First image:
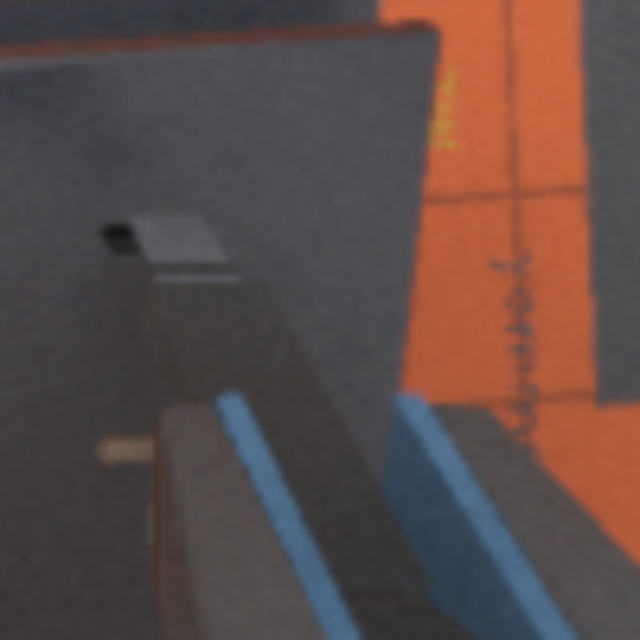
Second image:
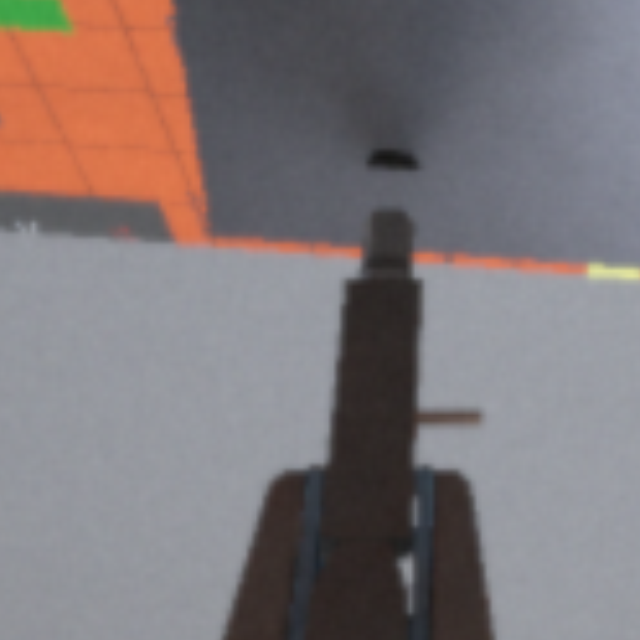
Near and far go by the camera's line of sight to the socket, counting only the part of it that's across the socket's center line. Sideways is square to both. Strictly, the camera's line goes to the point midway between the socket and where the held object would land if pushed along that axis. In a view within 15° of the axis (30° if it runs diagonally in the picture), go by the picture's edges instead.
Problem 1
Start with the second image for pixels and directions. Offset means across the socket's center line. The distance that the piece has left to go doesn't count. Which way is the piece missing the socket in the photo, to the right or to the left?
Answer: It's missing it to the right.
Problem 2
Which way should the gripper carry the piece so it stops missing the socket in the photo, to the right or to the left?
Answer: It should carry it to the left.
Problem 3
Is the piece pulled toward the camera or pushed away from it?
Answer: pushed
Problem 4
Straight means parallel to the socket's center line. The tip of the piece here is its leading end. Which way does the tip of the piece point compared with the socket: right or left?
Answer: Left
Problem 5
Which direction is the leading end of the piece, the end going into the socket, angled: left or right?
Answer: left
